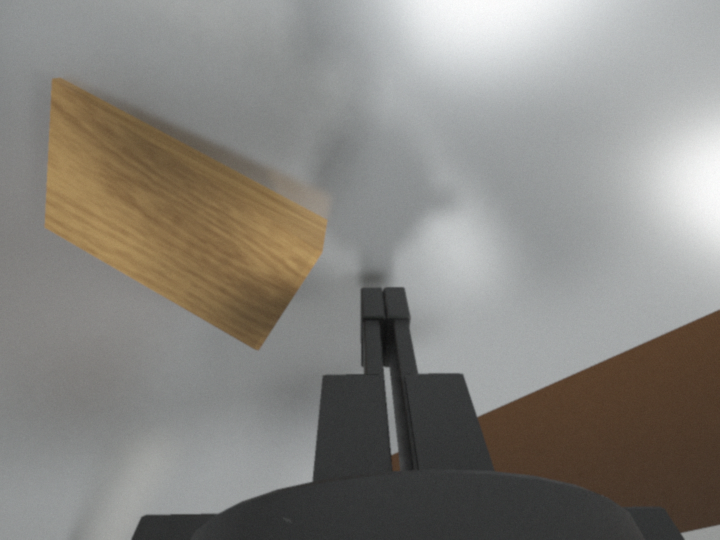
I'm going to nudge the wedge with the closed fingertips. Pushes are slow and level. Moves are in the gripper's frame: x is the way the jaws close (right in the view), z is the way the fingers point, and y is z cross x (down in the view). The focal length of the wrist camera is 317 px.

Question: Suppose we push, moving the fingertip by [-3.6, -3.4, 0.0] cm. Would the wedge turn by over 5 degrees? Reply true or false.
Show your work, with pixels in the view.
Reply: The push goes from [381, 313] to [269, 232].
In the view, it goes mostly left.
The center of mass is at [211, 245]. Projected to the push's height, it's at [202, 258].
The push's line passes above the center of mass.
Pushing left, above the center of mass, turns it counterclockwise.
Answer: true
